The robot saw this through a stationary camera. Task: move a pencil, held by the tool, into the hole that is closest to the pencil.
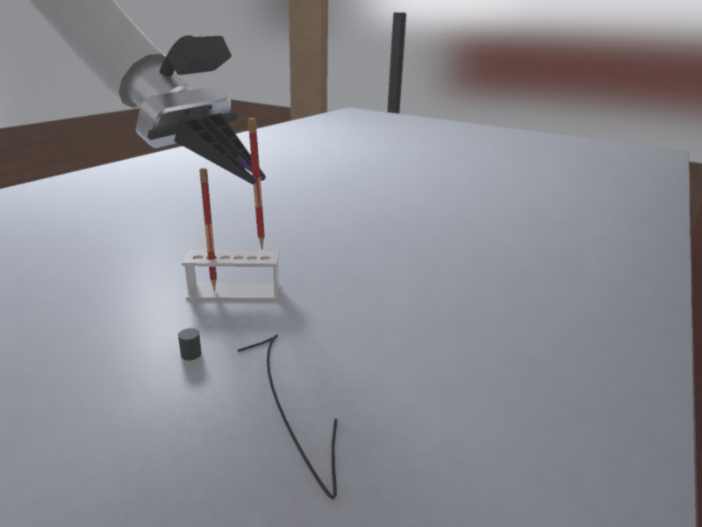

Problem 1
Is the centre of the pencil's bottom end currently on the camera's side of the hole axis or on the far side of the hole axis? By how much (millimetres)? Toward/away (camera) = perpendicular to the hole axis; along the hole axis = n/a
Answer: Can't tell exactly from this view: probably between 1.0 mm to the camera's side and 11.0 mm to the far side. A closer look or another angle would help.
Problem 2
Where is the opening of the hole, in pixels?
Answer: x=265, y=258
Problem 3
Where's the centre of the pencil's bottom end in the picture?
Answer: x=262, y=249
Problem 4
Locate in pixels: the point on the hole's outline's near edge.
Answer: x=265, y=260
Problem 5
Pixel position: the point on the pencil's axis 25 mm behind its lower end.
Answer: x=260, y=229
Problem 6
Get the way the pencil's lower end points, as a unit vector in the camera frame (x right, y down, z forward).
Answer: [0.00, 0.90, 0.44]
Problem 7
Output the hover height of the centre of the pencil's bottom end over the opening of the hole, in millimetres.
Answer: 9.5
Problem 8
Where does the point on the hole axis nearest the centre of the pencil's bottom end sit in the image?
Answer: x=265, y=250
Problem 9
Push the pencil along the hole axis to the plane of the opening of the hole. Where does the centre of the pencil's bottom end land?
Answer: x=262, y=257
